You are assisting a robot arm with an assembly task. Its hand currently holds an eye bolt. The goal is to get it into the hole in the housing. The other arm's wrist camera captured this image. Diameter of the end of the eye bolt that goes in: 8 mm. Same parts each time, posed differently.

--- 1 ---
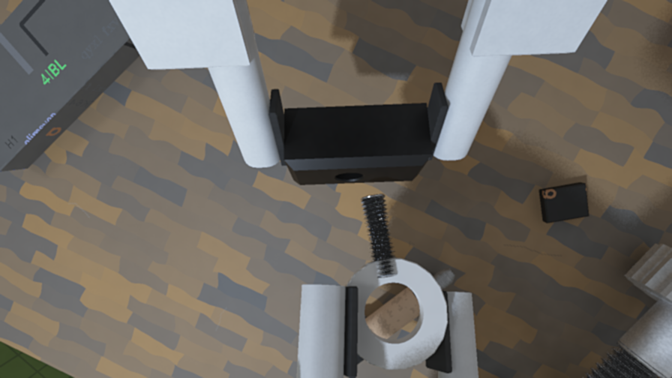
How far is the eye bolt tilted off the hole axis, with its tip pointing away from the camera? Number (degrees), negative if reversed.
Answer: -6

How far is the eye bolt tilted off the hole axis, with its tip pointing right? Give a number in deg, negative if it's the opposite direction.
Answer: -7
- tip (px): (372, 196)
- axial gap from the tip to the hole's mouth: 6.0 mm

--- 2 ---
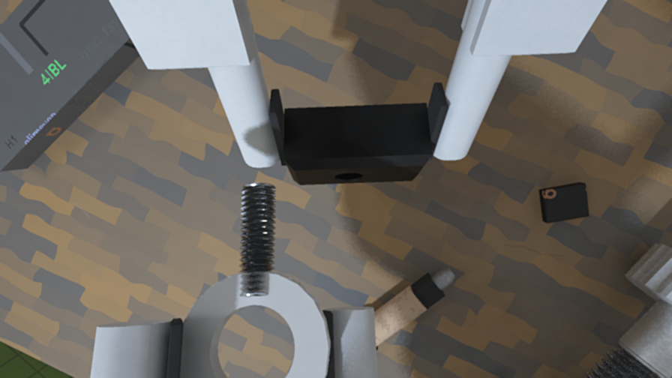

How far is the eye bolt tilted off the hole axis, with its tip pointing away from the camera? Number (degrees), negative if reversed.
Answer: +1
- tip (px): (259, 187)
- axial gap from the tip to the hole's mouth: 9.2 mm
